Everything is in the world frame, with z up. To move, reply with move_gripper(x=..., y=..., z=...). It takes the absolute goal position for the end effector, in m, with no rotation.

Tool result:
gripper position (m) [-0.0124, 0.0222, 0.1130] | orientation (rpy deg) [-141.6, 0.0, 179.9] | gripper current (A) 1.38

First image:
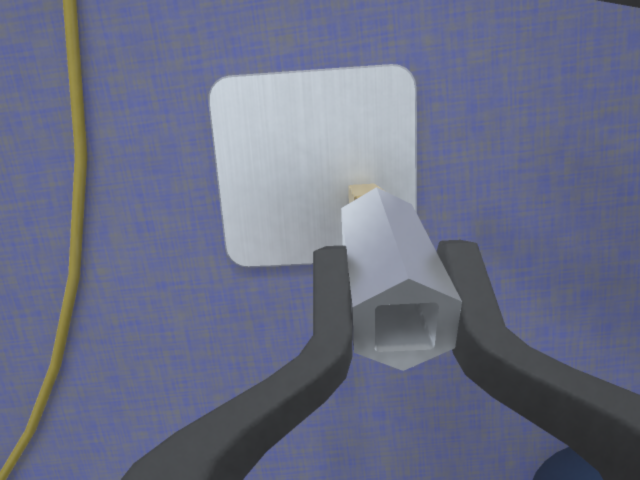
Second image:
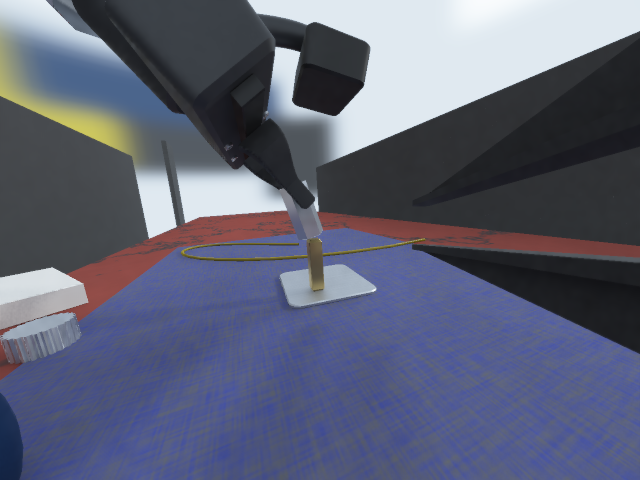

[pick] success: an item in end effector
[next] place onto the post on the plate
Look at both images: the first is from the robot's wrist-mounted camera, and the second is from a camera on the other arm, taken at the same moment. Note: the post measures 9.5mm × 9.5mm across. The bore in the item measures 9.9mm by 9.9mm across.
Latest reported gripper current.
1.38 A
